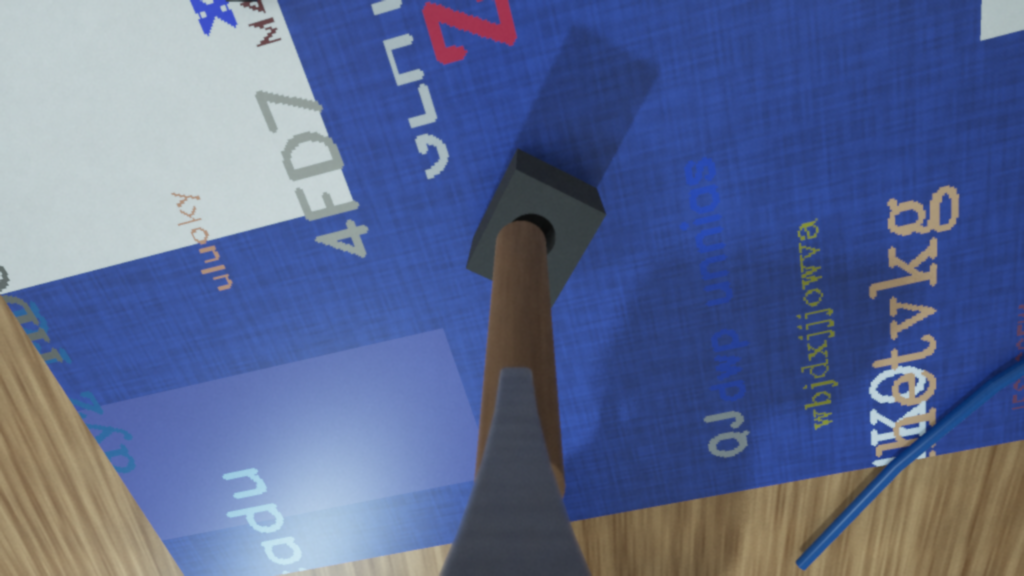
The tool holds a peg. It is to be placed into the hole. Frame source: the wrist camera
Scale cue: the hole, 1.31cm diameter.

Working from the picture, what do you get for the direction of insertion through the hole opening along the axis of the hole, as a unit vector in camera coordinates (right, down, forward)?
[0.02, -0.41, 0.91]
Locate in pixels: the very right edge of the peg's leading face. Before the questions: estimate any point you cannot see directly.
[545, 244]
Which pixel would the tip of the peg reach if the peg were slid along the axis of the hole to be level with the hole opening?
[522, 207]
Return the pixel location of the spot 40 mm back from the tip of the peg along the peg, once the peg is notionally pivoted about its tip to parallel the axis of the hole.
[517, 331]
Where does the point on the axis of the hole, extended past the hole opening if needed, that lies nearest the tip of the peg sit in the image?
[531, 278]
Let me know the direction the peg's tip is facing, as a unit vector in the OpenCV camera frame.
[0.01, -0.47, 0.88]
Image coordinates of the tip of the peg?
[520, 244]
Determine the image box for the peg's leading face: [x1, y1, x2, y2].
[496, 220, 545, 266]
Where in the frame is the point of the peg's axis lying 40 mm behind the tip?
[520, 344]
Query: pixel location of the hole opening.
[530, 237]
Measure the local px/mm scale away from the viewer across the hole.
3.6
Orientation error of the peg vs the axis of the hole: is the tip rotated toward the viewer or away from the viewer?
toward
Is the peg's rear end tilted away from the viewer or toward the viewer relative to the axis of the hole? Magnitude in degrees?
away, 4°
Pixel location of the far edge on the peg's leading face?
[520, 266]
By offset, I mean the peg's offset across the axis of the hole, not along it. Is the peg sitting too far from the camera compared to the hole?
No
